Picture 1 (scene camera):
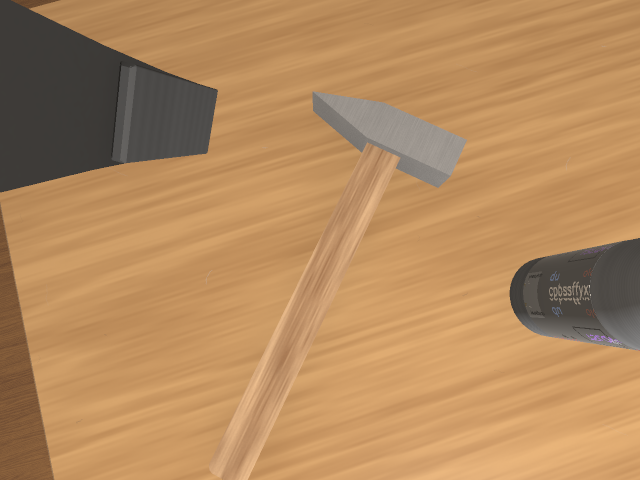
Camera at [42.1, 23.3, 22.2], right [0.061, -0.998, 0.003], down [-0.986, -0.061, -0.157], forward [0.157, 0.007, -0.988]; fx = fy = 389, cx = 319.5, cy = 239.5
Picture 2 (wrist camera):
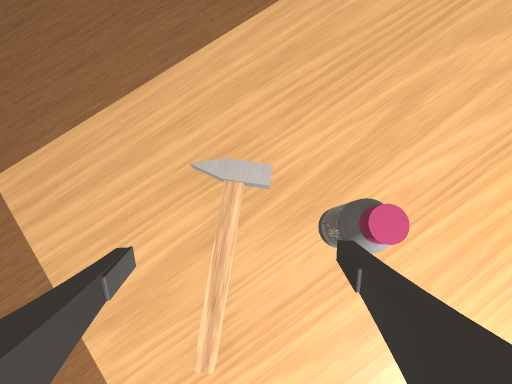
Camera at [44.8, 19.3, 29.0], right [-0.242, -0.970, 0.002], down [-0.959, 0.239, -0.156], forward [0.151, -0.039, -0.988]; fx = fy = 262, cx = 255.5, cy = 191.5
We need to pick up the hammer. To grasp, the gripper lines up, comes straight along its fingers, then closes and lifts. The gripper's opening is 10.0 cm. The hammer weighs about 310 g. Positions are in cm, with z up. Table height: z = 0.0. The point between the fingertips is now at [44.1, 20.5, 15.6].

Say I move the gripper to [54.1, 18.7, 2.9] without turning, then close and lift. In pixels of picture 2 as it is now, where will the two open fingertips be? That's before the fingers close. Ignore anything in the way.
[191, 145] and [287, 142]

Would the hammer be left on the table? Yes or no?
Yes

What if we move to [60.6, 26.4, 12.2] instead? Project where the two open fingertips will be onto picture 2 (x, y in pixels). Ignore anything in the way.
[35, 41] and [176, 38]

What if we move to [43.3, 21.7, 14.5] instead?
[124, 275] and [312, 269]

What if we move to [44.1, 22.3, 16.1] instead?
[92, 266] and [301, 259]

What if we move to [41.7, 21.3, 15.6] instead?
[127, 310] and [335, 303]

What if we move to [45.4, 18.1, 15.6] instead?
[176, 218] and [373, 212]

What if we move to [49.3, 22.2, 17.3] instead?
[61, 156] and [278, 150]
